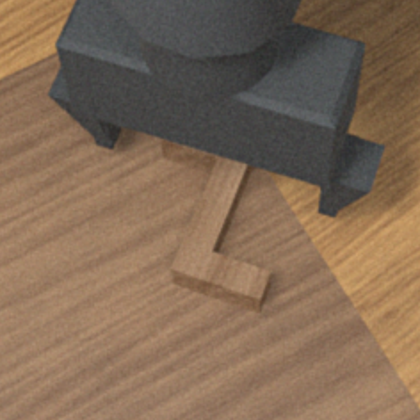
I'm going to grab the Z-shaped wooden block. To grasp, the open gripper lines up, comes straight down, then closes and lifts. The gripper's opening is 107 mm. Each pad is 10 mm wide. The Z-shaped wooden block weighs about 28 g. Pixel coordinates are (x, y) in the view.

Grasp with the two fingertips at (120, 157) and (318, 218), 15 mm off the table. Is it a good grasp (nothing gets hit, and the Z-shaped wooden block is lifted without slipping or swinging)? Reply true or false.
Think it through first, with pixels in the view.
Way in: clear.
The fingers overlap it by 6 mm from their tips.
Width at the pads: 15 mm
Once gripped, the pads press on it head-on.
Weight: about 28 g
Center of mass: (215, 212), 12 mm horizontally from the middle of where it's gripped
The pads can hold that.
Answer: true
